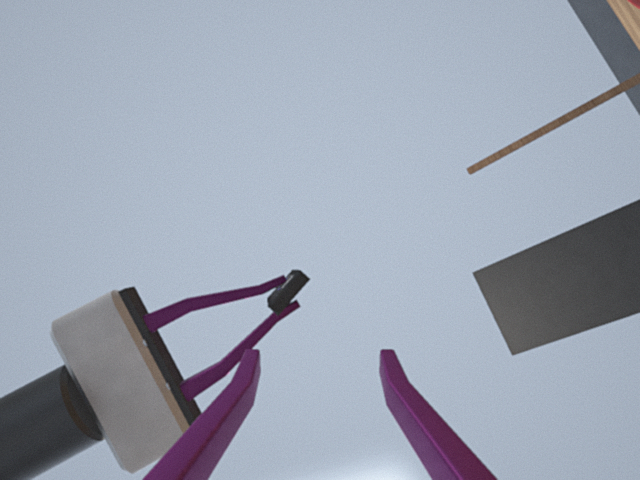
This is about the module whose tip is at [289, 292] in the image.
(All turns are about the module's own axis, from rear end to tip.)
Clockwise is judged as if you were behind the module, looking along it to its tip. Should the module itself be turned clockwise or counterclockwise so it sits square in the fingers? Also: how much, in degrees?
20 degrees counterclockwise

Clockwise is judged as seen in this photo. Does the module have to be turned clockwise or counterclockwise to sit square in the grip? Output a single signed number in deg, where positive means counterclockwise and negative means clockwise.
-20
